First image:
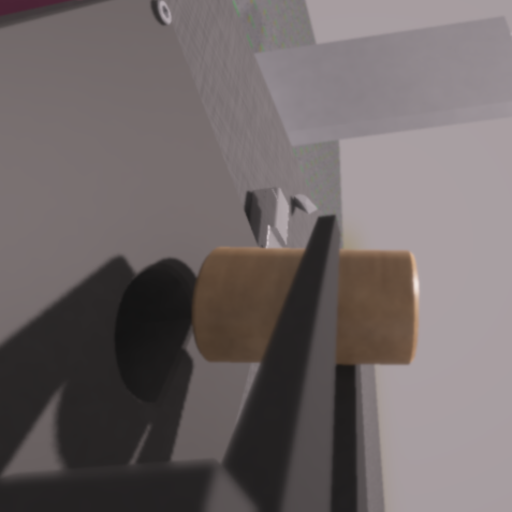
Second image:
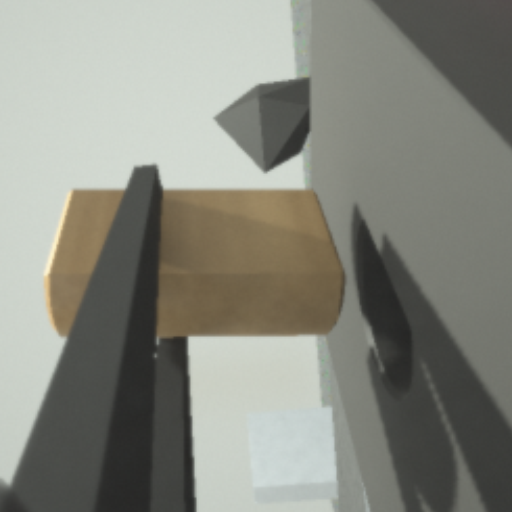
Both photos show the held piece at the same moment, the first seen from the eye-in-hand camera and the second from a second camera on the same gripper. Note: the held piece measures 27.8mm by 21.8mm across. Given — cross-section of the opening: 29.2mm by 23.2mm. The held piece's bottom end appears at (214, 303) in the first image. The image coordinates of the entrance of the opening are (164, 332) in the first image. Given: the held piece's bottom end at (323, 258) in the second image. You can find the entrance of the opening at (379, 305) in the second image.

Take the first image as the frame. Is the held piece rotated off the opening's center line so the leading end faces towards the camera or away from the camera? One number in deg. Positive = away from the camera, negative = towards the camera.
-6

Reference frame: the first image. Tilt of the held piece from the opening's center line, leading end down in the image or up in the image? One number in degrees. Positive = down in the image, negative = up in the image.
-7

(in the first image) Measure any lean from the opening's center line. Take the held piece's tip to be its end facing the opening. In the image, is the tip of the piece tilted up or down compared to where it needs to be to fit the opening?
up

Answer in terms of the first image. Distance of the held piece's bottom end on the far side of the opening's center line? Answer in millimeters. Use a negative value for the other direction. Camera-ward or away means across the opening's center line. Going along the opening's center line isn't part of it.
8.8

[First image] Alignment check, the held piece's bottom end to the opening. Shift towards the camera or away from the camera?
towards
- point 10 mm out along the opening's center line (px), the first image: (207, 327)
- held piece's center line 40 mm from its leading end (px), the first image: (377, 305)
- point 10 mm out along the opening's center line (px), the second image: (321, 310)
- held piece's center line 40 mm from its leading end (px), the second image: (108, 259)
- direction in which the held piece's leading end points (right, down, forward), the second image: [1.00, 0.00, 0.03]
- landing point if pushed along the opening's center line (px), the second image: (364, 254)
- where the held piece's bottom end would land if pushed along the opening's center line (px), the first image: (184, 306)
